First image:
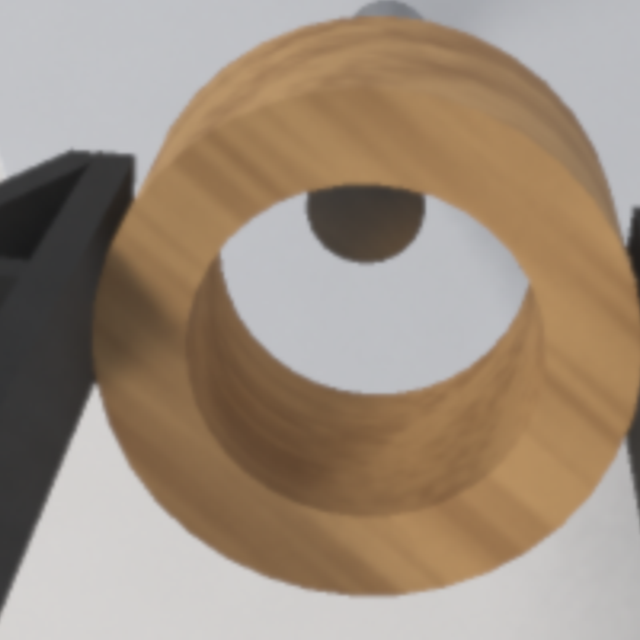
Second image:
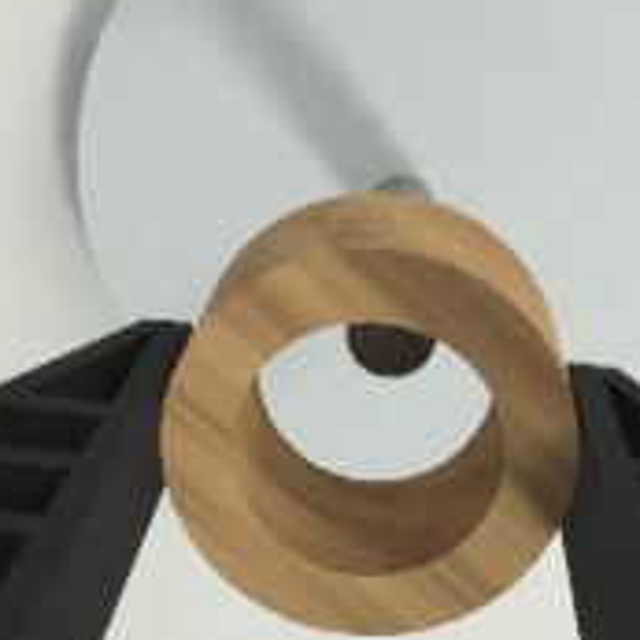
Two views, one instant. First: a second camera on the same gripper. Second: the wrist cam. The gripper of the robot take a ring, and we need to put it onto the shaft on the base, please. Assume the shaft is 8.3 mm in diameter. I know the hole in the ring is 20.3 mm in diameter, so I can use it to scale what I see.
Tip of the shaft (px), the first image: (365, 207)
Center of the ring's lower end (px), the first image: (375, 250)
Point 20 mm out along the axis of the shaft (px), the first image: (351, 312)
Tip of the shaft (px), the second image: (391, 335)
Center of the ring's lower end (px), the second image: (376, 372)
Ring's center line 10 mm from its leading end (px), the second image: (371, 415)
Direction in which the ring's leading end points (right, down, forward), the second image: [0.08, -0.40, 0.91]
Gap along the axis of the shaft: 9.5 mm
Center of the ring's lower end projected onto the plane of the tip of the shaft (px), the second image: (379, 336)
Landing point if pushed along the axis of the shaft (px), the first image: (380, 205)
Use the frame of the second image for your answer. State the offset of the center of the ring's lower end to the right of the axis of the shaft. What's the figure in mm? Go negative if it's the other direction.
-1.0
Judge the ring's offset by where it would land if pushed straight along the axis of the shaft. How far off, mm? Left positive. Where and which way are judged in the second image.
1.0 mm
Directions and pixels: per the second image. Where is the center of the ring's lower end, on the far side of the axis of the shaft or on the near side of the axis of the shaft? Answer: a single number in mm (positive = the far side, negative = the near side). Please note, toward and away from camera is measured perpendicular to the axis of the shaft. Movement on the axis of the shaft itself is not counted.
0.3
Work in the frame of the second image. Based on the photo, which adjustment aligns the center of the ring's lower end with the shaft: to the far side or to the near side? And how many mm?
0.3 mm to the near side
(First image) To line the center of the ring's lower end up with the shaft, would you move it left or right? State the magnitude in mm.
1.0 mm left
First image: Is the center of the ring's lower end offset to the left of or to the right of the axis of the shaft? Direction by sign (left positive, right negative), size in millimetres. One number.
-1.0
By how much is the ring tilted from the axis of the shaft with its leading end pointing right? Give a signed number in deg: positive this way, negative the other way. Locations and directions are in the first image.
0
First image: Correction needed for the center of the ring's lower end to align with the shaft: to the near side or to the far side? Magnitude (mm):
0.3 mm to the far side
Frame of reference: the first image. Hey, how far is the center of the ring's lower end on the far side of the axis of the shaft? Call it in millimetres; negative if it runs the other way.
-0.3
